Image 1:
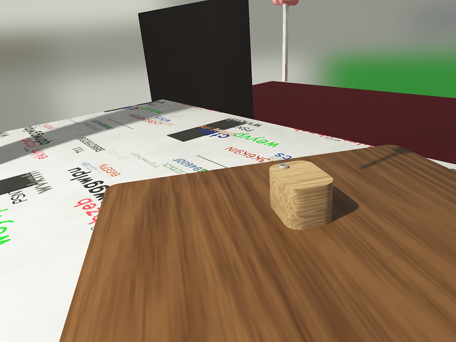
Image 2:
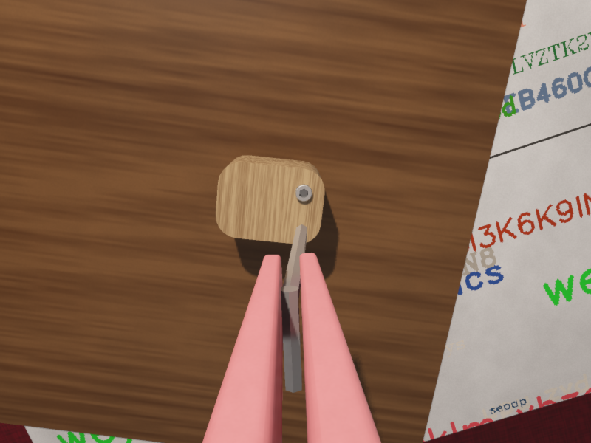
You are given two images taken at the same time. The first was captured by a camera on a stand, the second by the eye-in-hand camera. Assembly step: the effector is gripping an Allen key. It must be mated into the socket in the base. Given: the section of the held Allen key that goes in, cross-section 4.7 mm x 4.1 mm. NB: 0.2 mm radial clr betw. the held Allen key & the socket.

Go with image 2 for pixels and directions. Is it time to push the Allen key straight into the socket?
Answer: No. Tilt the Allen key's tail end 4 deg to the right, pivoting on its leading end. Roll it 8 deg clockwise, as seen from its tail end. Move the Allen key 2.3 mm to the right and 1.2 mm toward the top of the picture. Then guide it straight in.
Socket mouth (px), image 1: (283, 164)
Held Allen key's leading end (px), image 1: (284, 81)
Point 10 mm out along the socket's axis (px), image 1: (282, 154)
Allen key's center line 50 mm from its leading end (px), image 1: (285, 11)
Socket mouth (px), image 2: (303, 193)
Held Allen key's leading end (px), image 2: (301, 230)
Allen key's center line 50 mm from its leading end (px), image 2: (294, 273)
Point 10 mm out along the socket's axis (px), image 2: (304, 197)
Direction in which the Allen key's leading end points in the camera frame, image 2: [0.06, -0.22, 0.97]
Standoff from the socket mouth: 71.8 mm
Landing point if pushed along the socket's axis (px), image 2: (299, 195)
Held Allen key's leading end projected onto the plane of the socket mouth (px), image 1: (285, 165)
